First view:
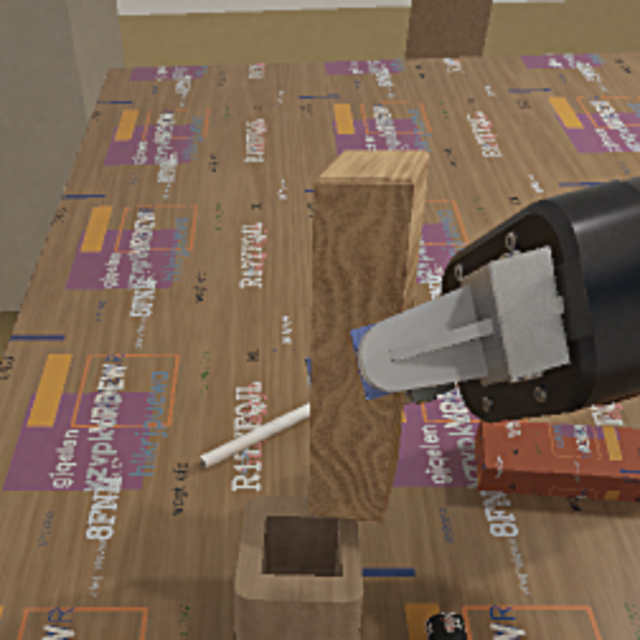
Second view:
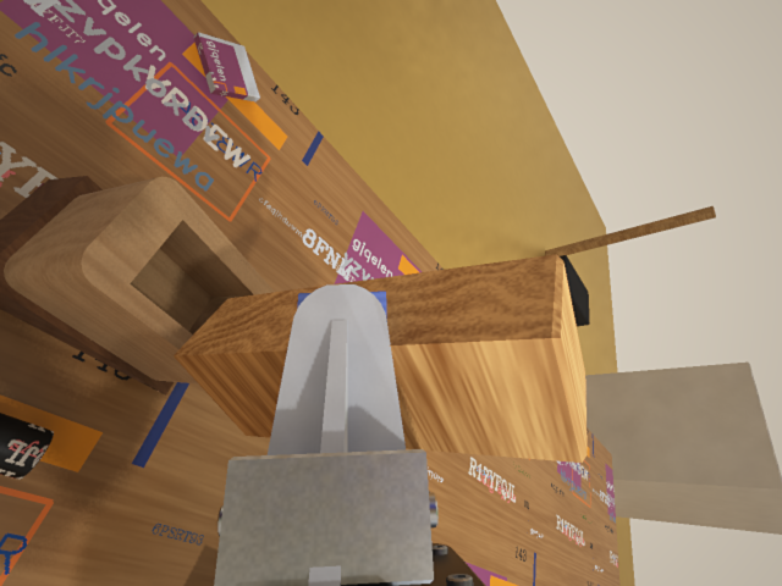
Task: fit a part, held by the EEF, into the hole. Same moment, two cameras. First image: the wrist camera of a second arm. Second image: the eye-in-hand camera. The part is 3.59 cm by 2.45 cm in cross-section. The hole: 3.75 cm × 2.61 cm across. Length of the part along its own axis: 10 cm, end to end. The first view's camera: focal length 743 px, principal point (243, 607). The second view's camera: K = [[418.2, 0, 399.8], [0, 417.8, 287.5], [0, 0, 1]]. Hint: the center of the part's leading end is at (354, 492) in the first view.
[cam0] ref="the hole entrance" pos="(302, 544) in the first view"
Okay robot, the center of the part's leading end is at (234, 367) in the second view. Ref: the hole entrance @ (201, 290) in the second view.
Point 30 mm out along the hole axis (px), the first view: (305, 463)
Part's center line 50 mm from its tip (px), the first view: (363, 351)
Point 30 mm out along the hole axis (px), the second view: (273, 286)
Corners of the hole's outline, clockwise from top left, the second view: (182, 219), (254, 295), (219, 356), (129, 283)
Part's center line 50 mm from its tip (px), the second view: (369, 363)
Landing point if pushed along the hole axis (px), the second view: (209, 365)
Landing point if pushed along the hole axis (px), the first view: (352, 519)
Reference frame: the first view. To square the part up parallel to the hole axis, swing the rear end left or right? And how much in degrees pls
Right, 1°
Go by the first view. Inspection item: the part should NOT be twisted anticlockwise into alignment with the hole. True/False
False
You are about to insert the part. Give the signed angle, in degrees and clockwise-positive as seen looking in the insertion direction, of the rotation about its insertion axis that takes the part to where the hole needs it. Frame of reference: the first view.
-12°
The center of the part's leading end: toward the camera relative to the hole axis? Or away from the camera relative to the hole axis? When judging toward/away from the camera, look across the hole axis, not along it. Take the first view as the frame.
Away
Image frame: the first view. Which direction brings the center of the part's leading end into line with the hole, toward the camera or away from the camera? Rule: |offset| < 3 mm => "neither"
Toward
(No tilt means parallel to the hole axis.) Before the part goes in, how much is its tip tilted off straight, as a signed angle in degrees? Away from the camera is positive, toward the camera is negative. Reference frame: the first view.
+4°
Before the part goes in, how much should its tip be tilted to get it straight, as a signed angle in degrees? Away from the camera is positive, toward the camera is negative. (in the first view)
-4°
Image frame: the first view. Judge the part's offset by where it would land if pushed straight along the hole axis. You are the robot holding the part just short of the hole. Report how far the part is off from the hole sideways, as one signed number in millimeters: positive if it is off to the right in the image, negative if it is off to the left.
+16.6 mm
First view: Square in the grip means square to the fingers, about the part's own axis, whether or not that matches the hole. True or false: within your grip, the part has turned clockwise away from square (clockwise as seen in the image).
True
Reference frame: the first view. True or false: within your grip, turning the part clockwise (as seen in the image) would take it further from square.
True
